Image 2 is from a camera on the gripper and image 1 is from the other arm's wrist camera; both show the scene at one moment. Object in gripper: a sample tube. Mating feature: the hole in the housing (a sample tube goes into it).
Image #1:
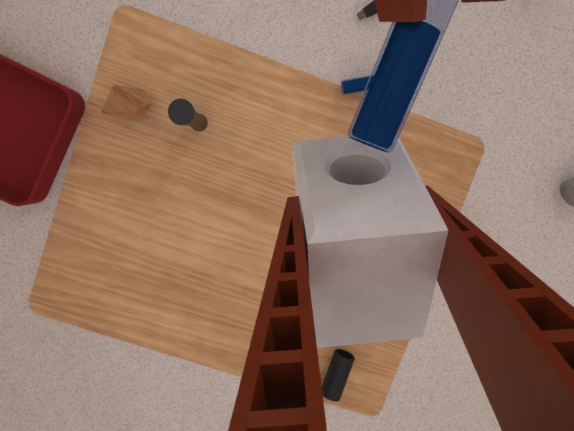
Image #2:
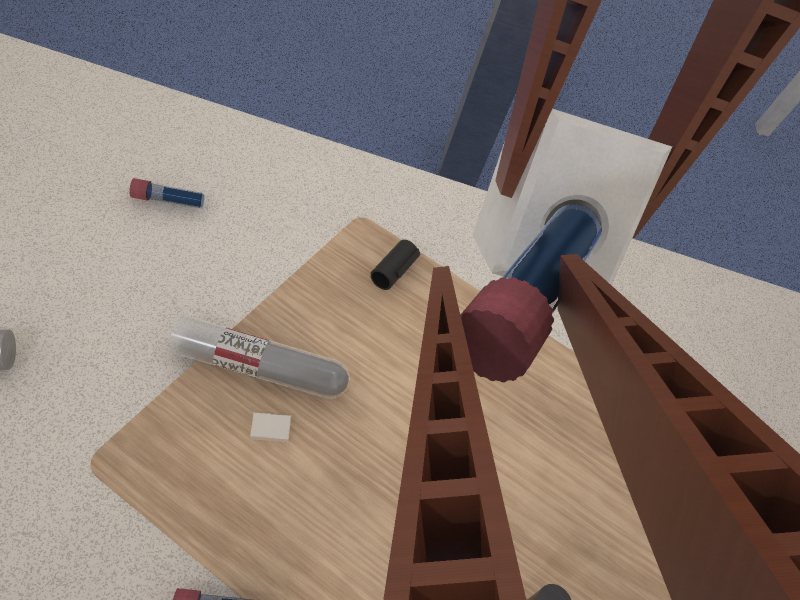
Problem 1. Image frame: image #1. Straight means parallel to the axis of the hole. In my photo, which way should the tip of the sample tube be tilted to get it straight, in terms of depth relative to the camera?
Away from the camera
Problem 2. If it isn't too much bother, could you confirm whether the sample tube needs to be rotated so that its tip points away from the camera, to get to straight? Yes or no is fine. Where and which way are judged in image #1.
Yes
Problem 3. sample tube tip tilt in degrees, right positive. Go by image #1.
-20
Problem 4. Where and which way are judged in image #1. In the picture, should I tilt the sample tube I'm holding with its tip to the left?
No
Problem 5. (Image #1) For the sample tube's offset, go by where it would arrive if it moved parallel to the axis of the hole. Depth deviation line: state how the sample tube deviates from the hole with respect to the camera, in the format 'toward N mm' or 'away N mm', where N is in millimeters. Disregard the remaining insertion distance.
toward 1 mm
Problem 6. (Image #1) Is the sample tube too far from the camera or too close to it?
Too close to the camera, by 1 mm.
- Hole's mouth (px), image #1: (357, 165)
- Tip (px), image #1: (368, 144)
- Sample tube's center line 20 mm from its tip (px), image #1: (400, 69)
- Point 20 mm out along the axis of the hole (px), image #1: (360, 97)
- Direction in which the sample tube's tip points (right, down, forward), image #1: [-0.35, 0.90, 0.27]
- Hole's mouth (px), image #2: (574, 229)
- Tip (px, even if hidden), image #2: (576, 226)
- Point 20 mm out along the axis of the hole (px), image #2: (598, 249)
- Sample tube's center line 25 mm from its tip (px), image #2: (544, 272)
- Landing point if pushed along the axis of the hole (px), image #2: (568, 220)
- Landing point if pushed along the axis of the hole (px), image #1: (367, 168)
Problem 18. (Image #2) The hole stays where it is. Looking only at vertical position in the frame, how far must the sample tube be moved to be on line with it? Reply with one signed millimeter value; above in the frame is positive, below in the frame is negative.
-3 mm
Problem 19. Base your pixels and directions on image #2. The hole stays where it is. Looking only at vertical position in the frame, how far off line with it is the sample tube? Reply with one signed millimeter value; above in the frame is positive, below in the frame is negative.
+3 mm
